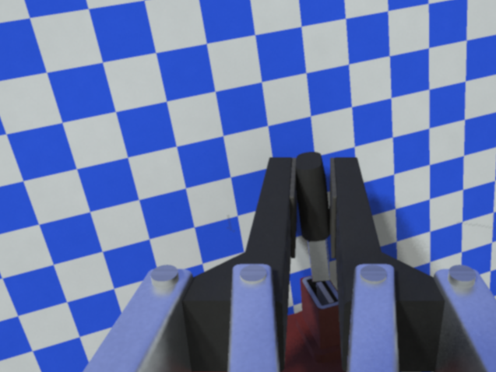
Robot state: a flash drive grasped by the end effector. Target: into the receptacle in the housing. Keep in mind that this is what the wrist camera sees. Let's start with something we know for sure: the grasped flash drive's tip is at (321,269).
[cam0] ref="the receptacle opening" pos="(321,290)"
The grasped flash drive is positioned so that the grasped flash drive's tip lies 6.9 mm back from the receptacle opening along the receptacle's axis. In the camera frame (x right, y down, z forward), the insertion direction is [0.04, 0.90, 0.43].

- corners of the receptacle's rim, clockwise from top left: (305,279), (321,275), (338,301), (321,306)
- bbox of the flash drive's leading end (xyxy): [312, 256, 329, 282]
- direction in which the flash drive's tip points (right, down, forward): [0.10, 0.92, 0.37]
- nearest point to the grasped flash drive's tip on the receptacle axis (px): (320,269)
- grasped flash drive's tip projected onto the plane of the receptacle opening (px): (321,290)
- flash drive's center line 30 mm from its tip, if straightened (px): (316,166)

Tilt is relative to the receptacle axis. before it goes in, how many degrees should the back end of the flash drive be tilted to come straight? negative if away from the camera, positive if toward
+4°

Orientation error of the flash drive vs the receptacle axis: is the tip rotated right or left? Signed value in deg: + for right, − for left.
3

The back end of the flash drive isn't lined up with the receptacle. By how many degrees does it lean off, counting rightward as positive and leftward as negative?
-3°

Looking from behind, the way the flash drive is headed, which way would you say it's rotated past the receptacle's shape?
Clockwise.

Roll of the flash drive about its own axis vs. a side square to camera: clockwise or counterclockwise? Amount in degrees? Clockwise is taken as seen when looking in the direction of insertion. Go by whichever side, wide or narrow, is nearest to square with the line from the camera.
clockwise, 3 deg
